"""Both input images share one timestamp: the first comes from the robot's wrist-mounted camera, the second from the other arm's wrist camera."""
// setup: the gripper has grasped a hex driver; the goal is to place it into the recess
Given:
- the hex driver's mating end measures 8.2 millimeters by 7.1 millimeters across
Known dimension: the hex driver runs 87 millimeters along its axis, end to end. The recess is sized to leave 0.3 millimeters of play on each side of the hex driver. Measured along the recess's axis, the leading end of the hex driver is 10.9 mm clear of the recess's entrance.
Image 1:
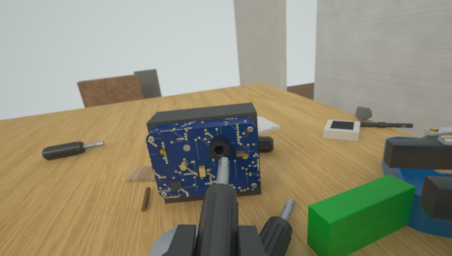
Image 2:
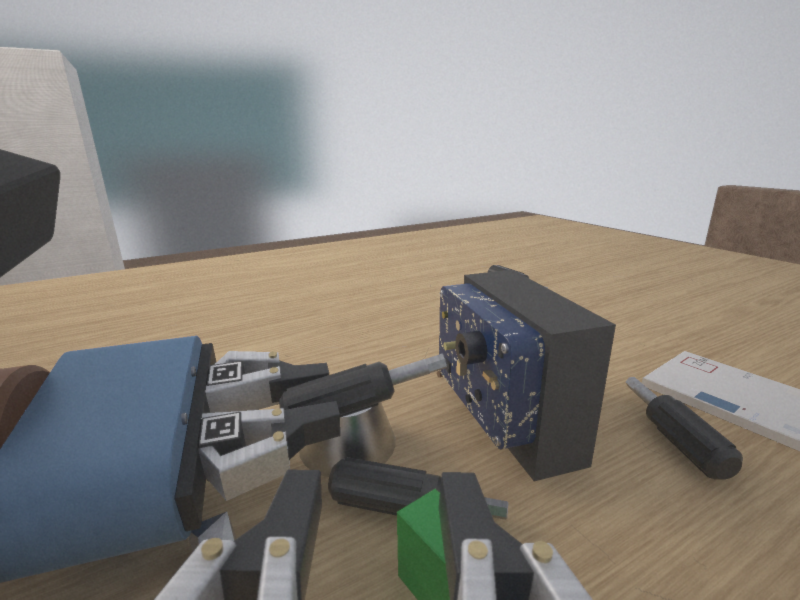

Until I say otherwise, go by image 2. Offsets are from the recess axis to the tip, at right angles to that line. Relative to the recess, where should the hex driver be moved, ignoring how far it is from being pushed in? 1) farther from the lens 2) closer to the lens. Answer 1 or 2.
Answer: 1
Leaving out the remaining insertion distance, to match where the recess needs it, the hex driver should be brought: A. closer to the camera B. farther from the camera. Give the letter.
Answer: B
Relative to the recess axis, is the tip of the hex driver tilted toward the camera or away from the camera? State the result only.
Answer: Toward
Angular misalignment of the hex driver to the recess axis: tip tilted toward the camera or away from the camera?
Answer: Toward
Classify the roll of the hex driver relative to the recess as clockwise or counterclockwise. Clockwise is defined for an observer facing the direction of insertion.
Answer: Clockwise
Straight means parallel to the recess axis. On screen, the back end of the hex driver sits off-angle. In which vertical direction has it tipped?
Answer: Down
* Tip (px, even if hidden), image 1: (224, 160)
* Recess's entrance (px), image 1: (219, 150)
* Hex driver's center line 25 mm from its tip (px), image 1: (222, 184)
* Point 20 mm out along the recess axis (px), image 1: (219, 162)
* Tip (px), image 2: (445, 360)
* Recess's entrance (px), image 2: (461, 349)
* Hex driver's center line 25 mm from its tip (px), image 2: (400, 375)
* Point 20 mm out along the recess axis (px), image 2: (426, 354)
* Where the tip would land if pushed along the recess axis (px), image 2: (464, 357)
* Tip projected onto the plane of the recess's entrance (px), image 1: (224, 154)
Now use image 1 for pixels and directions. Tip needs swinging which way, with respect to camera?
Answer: Away from the camera.
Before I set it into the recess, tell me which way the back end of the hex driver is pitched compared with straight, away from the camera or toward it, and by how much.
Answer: Away from the camera by 14°
